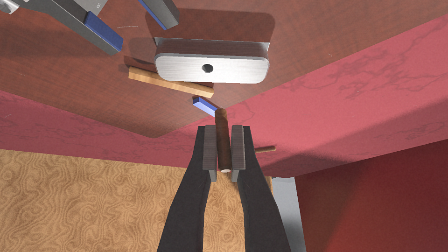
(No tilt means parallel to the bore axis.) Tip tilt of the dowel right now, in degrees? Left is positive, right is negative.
+4°
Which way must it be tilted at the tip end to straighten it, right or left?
right
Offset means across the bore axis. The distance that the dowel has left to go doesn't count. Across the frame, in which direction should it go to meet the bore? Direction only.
left
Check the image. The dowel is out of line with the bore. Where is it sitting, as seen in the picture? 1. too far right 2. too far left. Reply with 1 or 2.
1
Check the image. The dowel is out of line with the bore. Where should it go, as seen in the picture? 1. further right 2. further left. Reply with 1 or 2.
2
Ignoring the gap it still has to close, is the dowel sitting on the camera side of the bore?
Yes
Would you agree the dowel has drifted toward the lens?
Yes
